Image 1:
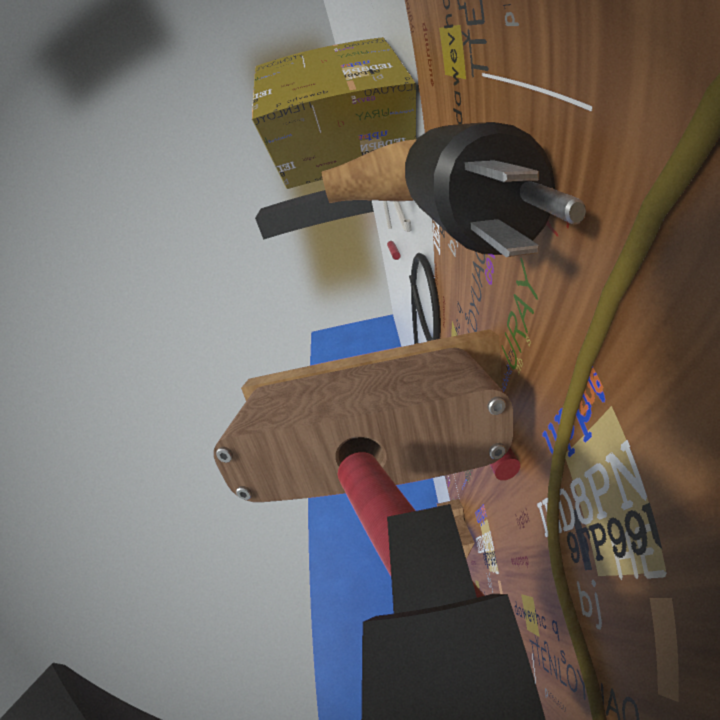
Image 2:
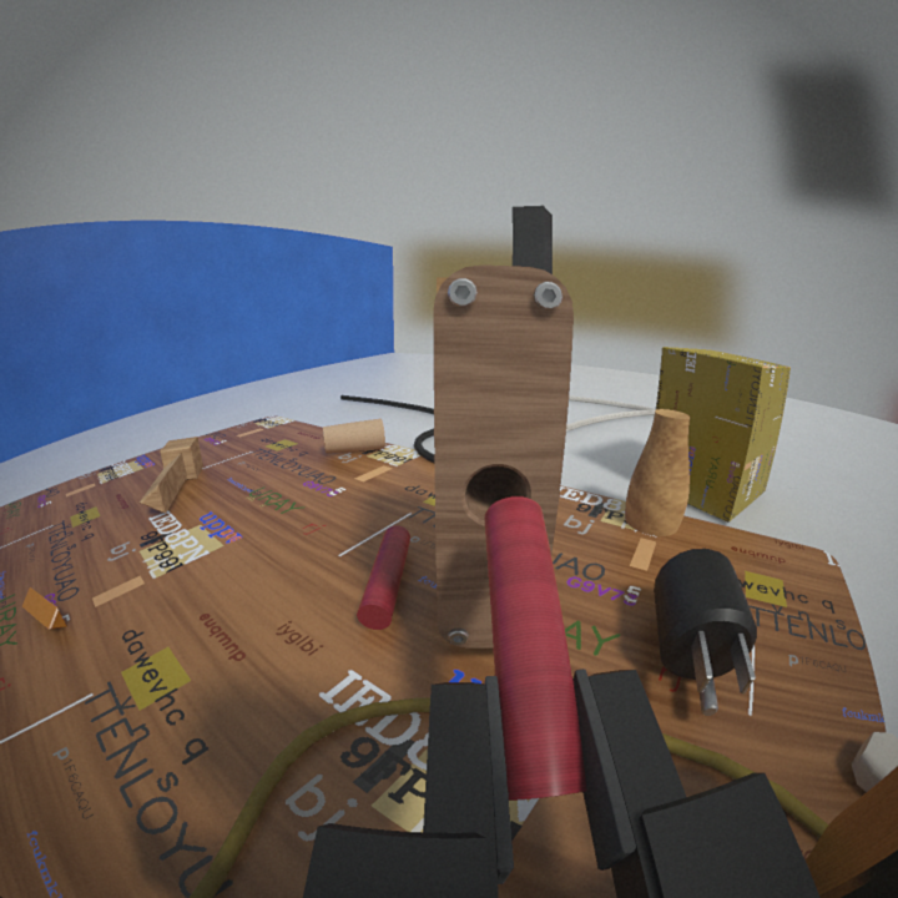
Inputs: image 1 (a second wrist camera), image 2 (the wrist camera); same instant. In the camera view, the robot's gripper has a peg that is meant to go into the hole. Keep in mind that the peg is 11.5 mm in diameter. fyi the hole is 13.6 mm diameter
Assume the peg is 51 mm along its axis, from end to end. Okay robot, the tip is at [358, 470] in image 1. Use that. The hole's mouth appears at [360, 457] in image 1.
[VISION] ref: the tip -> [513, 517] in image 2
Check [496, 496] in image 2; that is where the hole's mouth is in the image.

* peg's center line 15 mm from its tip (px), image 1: [379, 503]
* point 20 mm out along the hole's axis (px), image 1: [360, 504]
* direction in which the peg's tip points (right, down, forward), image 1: [-0.33, -0.25, 0.91]
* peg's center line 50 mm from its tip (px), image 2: [543, 790]
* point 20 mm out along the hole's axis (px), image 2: [507, 547]
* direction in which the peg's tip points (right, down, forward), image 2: [0.00, -0.65, 0.76]
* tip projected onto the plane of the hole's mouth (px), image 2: [507, 496]
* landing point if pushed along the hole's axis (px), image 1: [358, 451]
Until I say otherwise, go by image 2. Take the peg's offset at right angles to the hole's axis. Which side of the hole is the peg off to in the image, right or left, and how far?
Right, 2.4 mm
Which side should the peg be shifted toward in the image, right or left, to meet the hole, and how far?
Left, 2.4 mm
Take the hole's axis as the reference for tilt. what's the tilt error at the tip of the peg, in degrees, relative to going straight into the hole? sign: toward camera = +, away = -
+20°
